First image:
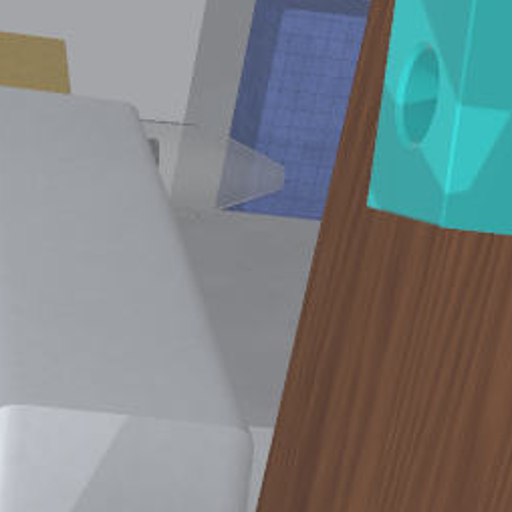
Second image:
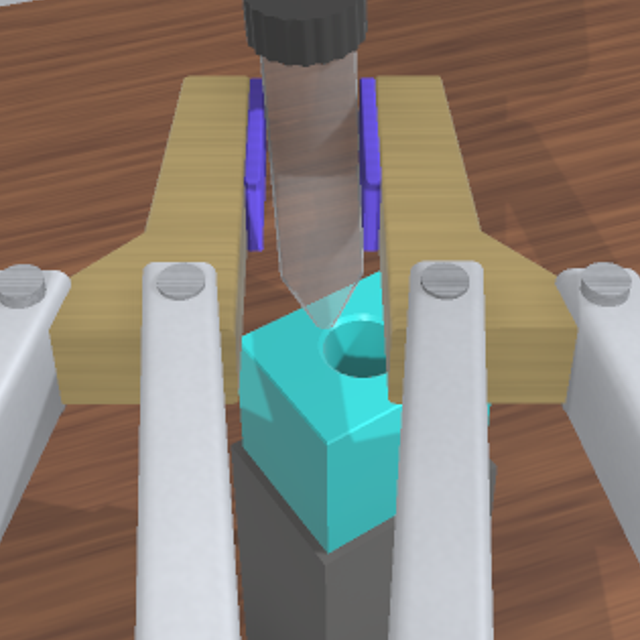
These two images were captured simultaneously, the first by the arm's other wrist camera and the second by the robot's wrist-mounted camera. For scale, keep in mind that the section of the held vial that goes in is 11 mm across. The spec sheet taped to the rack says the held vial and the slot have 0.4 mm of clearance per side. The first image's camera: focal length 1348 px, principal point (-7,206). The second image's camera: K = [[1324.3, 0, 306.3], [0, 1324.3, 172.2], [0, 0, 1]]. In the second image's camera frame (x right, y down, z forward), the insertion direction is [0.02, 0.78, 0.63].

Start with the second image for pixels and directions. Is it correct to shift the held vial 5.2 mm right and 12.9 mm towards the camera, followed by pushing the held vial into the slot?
No. That move goes the wrong way. Tilt the held vial's rear end 2° right, pivoting on its leading end. Shift the held vial 5.2 mm right and 12.9 mm away from the camera. Then guide it straight in.
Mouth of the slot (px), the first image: (416,95)
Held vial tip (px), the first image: (281,177)
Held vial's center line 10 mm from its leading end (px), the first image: (198,170)
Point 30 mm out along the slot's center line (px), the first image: (179,67)
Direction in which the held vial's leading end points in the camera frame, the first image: [0.99, 0.08, 0.06]
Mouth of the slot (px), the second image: (362,345)
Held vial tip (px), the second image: (325,321)
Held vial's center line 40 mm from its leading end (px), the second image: (309,76)
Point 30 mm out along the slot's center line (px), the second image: (364,190)
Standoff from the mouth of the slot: 17.8 mm
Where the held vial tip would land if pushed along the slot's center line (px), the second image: (326,410)
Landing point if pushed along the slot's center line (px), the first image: (427,193)
